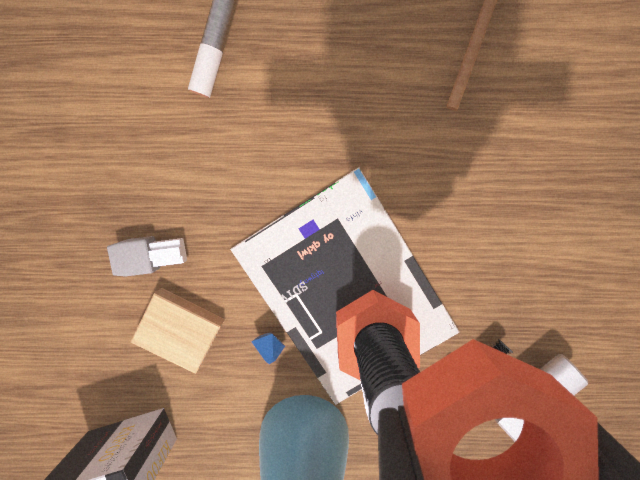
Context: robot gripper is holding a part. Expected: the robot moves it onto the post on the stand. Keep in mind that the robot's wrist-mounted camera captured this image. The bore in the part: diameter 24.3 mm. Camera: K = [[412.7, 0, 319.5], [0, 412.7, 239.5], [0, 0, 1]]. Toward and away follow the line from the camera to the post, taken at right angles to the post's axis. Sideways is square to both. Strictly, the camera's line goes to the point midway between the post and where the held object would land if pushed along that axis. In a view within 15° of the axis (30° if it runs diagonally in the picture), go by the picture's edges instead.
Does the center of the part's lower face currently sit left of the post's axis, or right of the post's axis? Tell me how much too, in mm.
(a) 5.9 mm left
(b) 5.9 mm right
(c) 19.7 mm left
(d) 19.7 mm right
d

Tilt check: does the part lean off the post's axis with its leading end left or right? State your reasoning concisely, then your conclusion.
Leading end at (477,417)
20 mm back along its center line: (505,468)
If it were straight, that would be at (511,470)
The difference has a component of 4.3 px left
At about 4.6 px/mm, that's 4.3 / 4.6 = 0.9 mm
Its tail end leans asin(0.9 / 20) = 3° that way, so its leading end points right
Final answer: Right

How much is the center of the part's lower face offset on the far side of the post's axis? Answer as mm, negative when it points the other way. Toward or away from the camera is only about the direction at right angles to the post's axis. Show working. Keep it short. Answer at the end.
Leading end at (477,417), post at (402,414)
Gap along the axis ≈ 27.4 mm
Pushed straight on, it lands at (446,370)
Its miss has a component of 23.1 px towards the camera
Scale that way ≈ 2.76 px/mm
Offset = 23.1 / 2.76 = 8.4 mm
Final answer: -8.4

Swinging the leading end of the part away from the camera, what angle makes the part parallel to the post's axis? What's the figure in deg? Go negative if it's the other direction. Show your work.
Leading end at (477,417)
20 mm back along its center line: (505,468)
If it were straight, that would be at (511,470)
The difference has a component of 4.1 px towards the camera
At about 4.06 px/mm, that's 4.1 / 4.06 = 1.0 mm
Its tail end leans asin(1.0 / 20) = 3° that way, so its leading end points away from the camera
Final answer: -3
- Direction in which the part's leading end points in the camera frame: [0.06, -0.13, 0.99]
